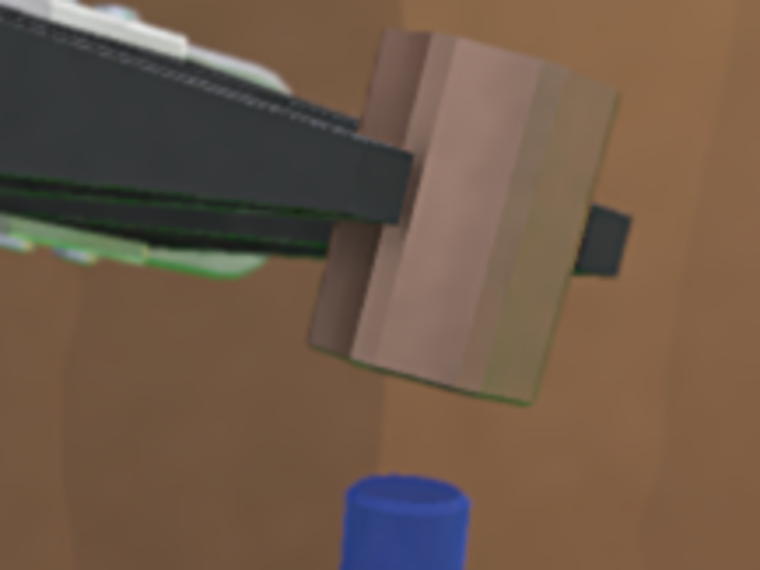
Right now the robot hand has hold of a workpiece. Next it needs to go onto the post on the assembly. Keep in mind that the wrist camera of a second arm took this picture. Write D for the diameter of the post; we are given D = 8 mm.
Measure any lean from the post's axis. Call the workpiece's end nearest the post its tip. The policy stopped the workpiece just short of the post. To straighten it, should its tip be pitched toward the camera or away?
Its tip should be pitched away from the camera.

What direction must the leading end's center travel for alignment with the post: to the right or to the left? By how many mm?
0 mm

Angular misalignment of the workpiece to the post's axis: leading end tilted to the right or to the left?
left

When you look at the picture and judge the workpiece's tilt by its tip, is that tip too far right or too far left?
The tip is too far left.

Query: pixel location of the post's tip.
(408,488)

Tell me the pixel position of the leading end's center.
(420,375)

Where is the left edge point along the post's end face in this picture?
(355,484)

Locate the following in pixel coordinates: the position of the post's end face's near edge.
(407,502)

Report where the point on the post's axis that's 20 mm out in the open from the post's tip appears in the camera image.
(436,164)

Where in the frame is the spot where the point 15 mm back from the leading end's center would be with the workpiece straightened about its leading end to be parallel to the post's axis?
(442,124)

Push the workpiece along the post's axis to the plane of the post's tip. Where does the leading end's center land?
(410,488)
